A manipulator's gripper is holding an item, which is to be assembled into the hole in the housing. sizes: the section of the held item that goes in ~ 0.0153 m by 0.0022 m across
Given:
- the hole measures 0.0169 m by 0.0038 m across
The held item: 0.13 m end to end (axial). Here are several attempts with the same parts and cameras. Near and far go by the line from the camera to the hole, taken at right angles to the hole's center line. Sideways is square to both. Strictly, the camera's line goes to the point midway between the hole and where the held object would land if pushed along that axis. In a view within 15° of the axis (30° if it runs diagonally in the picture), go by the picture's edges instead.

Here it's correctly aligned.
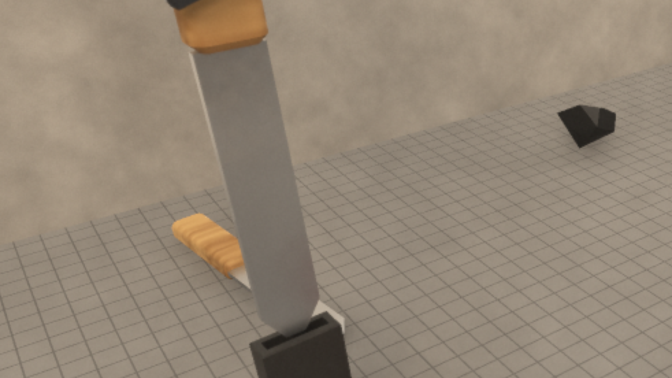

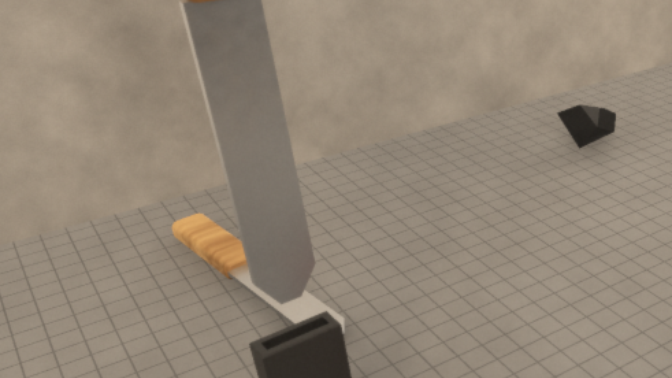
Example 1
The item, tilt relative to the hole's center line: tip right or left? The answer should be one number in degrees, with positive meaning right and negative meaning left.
0
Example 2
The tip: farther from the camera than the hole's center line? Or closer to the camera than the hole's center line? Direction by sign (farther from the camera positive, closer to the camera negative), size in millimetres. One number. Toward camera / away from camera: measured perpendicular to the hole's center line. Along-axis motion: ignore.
0.2
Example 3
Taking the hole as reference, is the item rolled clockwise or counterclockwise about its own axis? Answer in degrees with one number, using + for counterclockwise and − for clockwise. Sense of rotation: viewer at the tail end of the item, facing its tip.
0

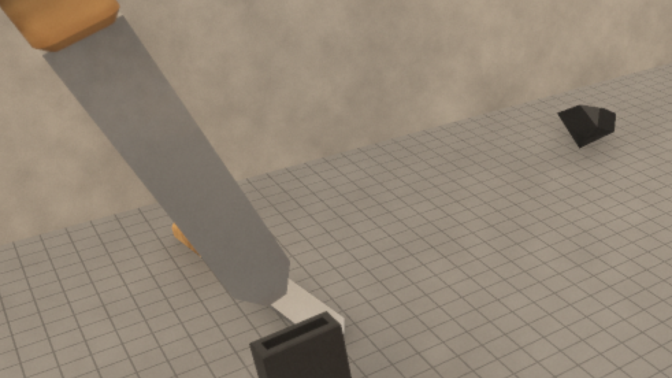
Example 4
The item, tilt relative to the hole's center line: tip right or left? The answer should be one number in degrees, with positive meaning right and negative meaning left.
17
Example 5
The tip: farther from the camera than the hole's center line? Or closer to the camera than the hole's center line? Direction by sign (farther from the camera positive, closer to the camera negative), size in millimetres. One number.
-0.8
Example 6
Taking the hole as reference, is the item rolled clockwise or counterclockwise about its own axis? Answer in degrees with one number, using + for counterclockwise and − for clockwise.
-2

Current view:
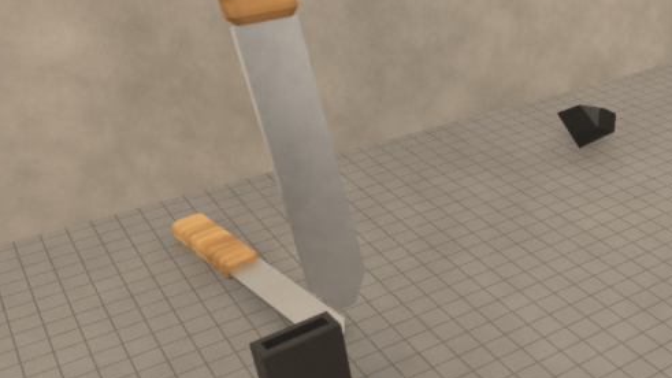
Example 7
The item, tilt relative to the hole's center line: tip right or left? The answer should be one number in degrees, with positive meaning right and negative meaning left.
4
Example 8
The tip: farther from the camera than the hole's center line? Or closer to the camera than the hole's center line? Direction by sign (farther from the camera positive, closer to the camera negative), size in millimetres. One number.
5.5
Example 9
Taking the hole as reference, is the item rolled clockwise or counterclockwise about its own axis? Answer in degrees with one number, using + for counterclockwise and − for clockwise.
0

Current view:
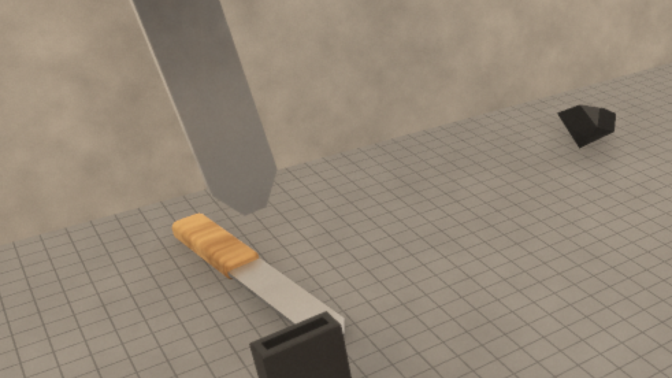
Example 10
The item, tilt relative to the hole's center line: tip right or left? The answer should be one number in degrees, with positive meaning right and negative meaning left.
6
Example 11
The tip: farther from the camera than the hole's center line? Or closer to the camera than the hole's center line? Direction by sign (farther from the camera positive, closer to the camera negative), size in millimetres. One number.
-0.6
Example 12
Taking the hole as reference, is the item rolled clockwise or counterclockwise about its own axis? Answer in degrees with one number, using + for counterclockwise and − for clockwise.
0

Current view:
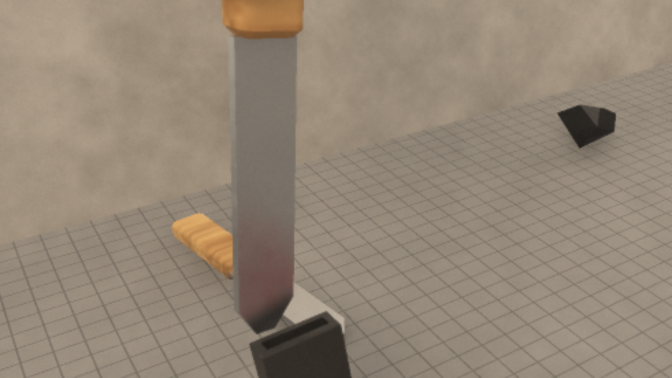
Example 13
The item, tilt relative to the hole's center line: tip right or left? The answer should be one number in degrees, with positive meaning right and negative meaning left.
-11
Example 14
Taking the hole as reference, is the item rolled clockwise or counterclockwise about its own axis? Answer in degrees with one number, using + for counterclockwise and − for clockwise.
11

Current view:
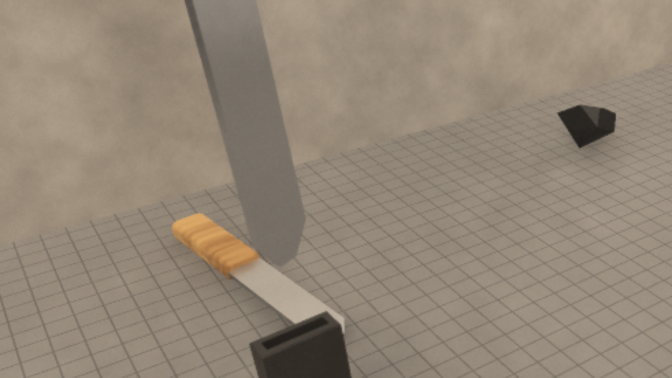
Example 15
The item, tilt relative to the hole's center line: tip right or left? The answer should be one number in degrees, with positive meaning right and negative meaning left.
1
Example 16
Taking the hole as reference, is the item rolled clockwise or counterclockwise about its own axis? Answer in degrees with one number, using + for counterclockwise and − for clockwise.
23

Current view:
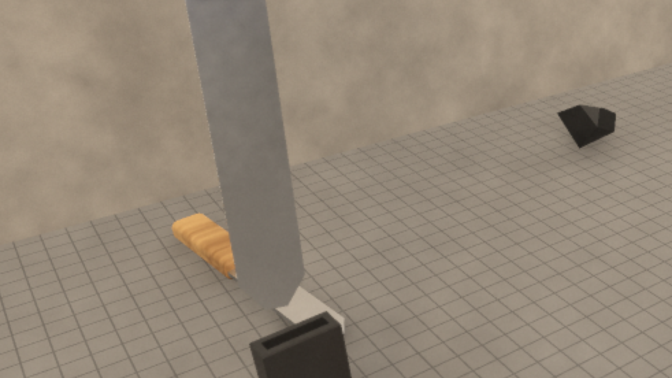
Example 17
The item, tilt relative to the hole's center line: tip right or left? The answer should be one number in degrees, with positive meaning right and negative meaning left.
-4
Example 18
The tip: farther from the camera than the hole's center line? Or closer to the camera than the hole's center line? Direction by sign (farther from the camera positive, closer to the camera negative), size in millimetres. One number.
-0.9
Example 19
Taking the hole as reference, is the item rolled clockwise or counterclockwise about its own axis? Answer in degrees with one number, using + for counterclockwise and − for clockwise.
-15
